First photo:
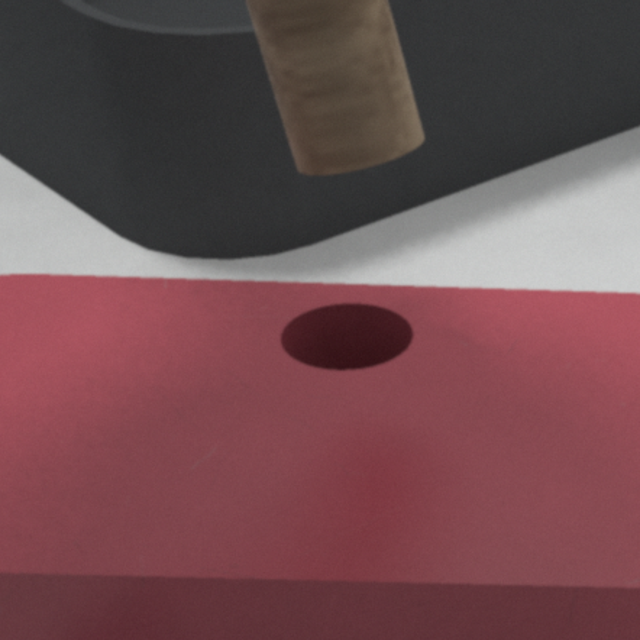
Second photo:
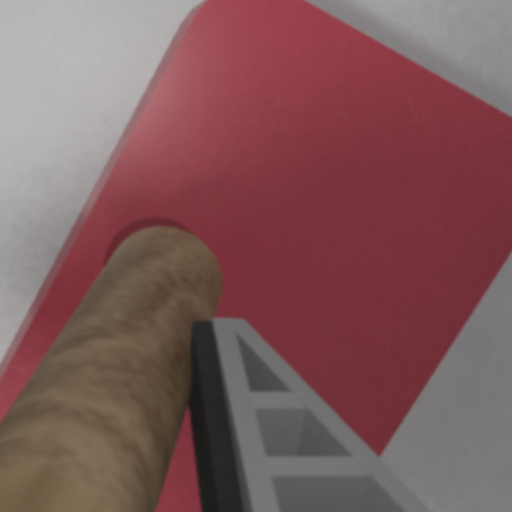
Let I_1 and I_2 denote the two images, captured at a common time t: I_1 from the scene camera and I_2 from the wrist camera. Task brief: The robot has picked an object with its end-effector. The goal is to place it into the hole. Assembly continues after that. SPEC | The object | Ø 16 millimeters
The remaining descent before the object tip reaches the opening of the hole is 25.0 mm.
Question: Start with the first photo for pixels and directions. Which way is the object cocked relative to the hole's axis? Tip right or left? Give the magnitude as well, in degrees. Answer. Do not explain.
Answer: right, 12 deg
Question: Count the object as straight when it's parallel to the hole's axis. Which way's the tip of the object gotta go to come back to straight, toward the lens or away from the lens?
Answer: Away
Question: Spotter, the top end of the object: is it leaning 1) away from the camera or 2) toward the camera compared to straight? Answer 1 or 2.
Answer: 1
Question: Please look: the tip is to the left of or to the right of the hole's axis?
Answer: right
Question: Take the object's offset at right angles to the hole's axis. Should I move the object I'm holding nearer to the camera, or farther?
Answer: I should move it nearer.
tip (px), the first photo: [361, 152]
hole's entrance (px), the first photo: [347, 335]
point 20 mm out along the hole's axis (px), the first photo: [336, 196]
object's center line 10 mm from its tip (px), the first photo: [337, 72]
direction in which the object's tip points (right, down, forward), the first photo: [0.19, 0.86, 0.46]
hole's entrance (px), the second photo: [154, 267]
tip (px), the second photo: [164, 281]
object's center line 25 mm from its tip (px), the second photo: [126, 361]
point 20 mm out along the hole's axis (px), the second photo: [164, 298]
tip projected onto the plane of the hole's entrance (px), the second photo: [152, 246]
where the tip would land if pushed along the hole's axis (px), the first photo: [372, 328]
